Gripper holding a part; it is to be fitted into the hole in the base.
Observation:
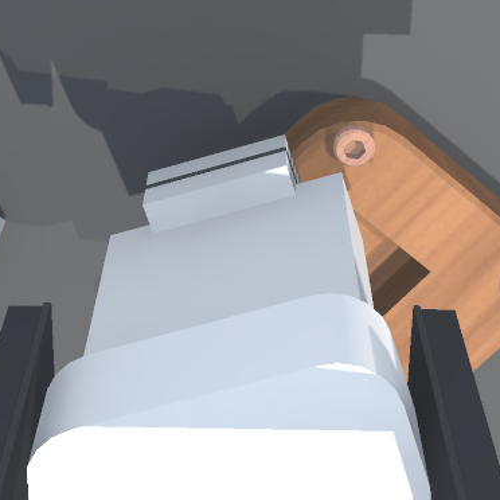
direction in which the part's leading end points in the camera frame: [-0.01, -0.34, 0.94]
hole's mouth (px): [321, 277]
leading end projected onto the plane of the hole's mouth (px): [237, 208]
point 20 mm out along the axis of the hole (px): [329, 356]
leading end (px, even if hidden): [237, 210]
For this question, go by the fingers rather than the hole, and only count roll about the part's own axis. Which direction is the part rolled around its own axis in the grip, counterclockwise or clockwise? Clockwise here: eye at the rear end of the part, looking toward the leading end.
counterclockwise
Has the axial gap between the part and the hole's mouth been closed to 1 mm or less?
yes
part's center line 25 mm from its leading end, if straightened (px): [234, 304]
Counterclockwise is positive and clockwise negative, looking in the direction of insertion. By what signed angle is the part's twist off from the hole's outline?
-31°
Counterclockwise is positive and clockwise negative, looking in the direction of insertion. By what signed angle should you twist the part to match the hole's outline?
+31°
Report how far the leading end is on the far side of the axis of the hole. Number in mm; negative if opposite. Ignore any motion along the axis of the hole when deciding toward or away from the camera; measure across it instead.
-12
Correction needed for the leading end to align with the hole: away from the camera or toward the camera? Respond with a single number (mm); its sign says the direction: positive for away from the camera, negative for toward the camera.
+12
